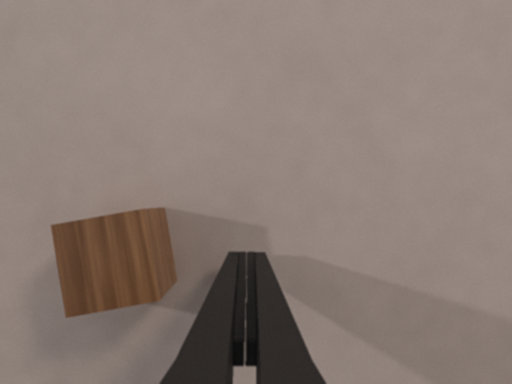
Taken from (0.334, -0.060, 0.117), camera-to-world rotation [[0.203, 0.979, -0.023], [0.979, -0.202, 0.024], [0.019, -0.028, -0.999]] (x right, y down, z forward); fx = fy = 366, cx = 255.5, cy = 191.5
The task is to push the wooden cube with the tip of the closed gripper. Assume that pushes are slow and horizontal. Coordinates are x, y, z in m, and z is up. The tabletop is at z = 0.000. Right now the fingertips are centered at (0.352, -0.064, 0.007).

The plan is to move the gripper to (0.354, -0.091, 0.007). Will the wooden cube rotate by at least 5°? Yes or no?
Yes

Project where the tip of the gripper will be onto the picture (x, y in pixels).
(158, 289)

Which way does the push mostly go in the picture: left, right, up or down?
left
